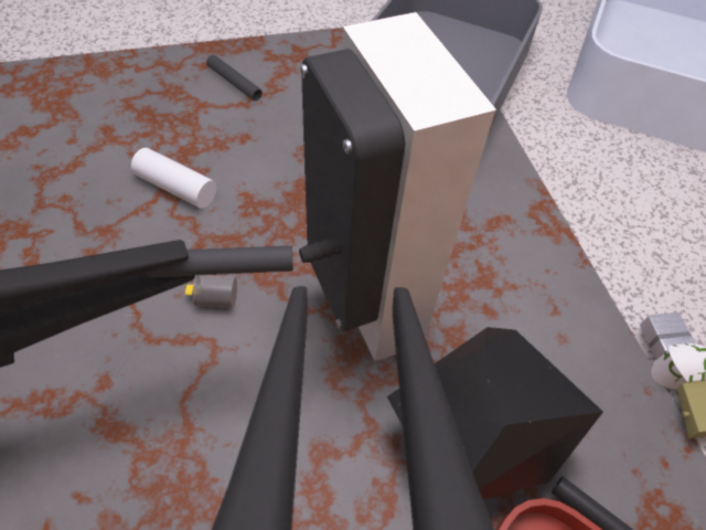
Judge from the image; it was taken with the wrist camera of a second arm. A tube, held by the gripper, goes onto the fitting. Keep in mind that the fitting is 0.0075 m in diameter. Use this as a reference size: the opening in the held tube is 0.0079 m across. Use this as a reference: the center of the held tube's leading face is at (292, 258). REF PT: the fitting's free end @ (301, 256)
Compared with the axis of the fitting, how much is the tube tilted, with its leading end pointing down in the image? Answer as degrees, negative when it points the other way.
14

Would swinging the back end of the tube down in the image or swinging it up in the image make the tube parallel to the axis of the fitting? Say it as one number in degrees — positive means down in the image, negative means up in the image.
14

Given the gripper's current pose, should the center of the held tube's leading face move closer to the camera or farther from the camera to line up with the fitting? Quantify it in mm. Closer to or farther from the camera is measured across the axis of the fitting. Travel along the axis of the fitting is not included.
Unclear from this view: somewhere between 1.0 mm closer and 9.0 mm farther. I'd look again from closer, or from another side.

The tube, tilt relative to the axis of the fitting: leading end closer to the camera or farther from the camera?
Closer

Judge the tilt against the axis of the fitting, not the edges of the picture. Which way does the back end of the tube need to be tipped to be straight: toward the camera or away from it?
The back end needs to be tipped toward the camera.

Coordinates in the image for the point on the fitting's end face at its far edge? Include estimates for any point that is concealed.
(300, 256)

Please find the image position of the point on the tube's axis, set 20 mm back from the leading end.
(239, 260)

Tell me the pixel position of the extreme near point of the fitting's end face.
(302, 255)

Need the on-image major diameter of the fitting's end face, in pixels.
15

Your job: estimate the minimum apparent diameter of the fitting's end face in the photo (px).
3

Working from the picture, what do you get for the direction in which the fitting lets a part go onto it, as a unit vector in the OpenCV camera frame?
[0.92, -0.29, 0.26]

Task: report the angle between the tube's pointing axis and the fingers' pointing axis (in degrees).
16

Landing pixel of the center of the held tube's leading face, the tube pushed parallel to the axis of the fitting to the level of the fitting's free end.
(301, 255)

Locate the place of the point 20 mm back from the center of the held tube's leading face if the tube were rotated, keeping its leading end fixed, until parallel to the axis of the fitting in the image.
(242, 273)
